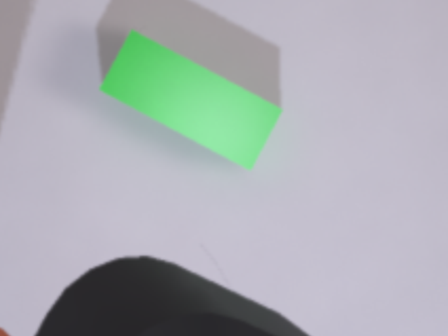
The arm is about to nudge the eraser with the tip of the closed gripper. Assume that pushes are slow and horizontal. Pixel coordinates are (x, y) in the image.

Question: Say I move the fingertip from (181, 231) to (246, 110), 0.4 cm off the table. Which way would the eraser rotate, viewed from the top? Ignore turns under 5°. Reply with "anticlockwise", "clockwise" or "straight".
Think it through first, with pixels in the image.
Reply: In the image, it goes mostly up.
The center of mass is at (191, 100).
The push's line passes right of the center of mass.
Pushing up, right of the center of mass, turns it counterclockwise.
Answer: anticlockwise
